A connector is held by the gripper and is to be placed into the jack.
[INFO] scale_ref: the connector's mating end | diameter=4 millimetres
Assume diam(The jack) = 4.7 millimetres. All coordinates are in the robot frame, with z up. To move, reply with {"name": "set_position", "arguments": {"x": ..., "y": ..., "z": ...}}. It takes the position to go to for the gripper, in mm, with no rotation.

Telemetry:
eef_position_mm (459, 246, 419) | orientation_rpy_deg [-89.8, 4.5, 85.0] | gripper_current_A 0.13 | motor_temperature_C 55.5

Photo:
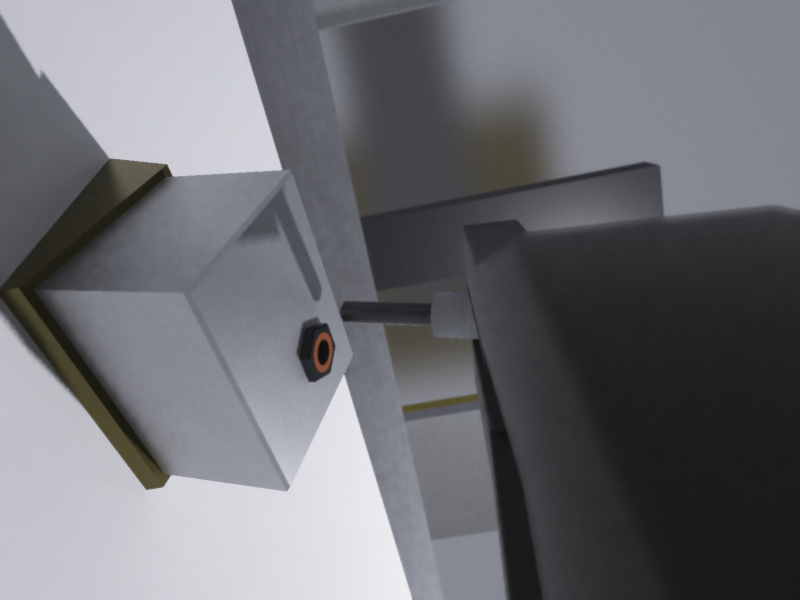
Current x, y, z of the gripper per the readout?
(459, 246, 419)
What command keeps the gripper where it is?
{"name": "set_position", "arguments": {"x": 459, "y": 246, "z": 419}}
